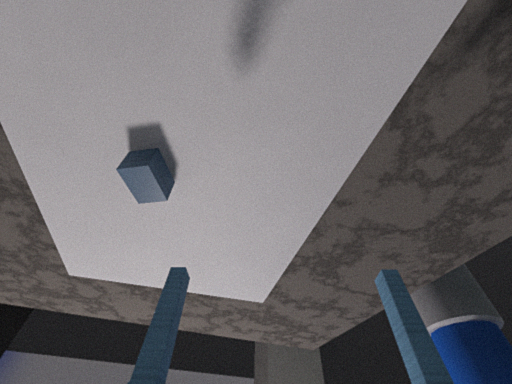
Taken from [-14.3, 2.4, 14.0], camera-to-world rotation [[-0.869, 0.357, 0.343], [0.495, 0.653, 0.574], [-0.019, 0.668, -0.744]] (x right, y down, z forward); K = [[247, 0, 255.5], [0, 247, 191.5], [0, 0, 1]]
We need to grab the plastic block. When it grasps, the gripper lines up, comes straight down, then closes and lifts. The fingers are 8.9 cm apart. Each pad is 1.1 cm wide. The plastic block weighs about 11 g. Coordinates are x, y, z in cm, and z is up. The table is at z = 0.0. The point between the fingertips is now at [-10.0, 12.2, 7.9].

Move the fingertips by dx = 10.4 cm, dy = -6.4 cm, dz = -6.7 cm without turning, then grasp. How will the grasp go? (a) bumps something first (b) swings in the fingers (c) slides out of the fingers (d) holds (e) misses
a

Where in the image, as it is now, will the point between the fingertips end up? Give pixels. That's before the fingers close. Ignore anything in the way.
[93, 175]

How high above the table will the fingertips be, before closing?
1.1 cm
